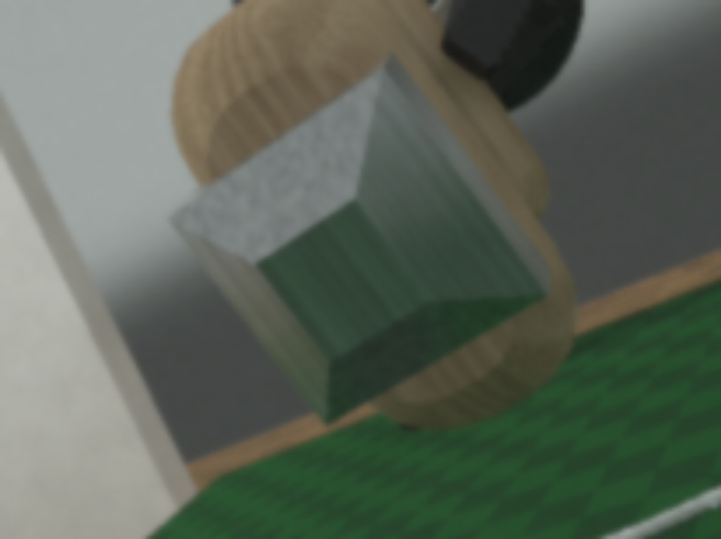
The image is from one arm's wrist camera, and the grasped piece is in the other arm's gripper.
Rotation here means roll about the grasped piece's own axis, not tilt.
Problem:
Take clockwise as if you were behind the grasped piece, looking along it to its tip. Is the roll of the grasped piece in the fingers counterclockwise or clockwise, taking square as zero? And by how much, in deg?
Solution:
17.6 deg counterclockwise

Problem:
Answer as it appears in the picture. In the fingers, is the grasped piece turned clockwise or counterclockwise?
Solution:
Clockwise

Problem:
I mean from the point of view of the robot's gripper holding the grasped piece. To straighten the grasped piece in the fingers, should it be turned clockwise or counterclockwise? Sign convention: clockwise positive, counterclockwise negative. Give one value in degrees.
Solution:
17.6

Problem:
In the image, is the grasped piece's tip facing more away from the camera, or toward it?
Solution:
Toward

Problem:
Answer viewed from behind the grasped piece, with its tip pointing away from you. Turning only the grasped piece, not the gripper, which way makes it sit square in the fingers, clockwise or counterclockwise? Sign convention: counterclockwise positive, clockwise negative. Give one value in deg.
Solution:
-17.6
